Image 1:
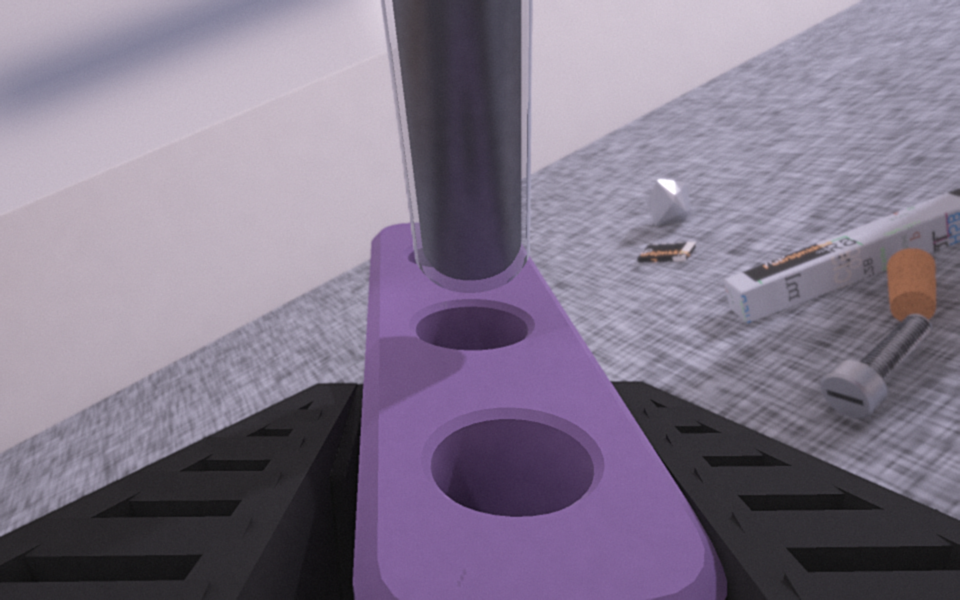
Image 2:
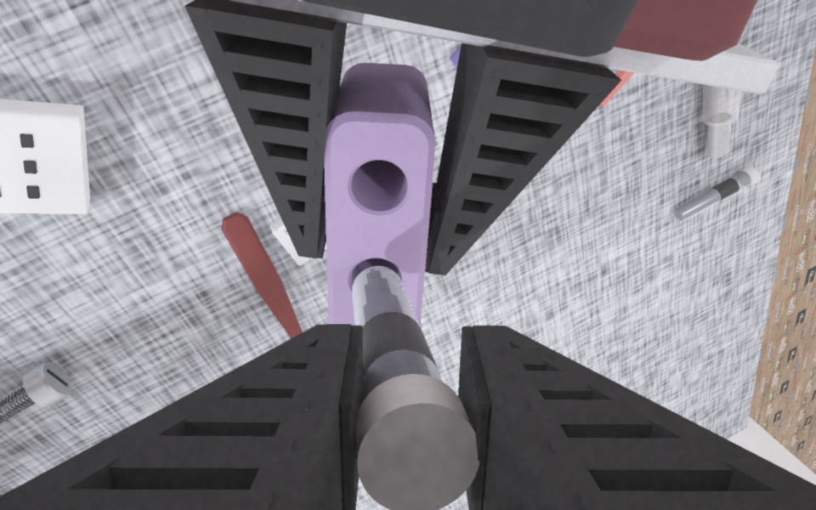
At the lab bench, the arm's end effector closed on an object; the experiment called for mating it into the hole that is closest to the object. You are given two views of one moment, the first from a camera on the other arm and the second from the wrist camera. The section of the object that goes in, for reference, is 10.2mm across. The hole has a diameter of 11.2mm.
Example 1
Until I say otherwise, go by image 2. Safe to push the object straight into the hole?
No. Tilt the object's back end 5° to the left and 20° away from the viewer, pivoting on its tip. Shift the object 3.4 mm away from the viewer. Then slide it straight in.
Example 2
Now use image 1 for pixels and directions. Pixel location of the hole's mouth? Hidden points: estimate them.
(472, 322)
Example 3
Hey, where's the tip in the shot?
(472, 259)
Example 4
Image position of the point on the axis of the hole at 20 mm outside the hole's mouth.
(473, 113)
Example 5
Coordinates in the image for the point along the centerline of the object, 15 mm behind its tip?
(463, 102)
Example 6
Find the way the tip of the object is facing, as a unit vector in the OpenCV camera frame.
[0.04, 0.74, 0.67]
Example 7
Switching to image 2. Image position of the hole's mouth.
(376, 281)
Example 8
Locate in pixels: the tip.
(377, 289)
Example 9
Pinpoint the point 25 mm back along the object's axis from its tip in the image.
(388, 332)
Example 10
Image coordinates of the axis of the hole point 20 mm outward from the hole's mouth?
(372, 342)
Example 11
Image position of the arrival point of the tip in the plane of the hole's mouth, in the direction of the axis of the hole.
(378, 268)
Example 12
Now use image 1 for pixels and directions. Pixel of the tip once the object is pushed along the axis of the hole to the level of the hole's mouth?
(472, 337)
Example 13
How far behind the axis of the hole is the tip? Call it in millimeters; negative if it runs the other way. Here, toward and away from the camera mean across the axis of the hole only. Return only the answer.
-3.4
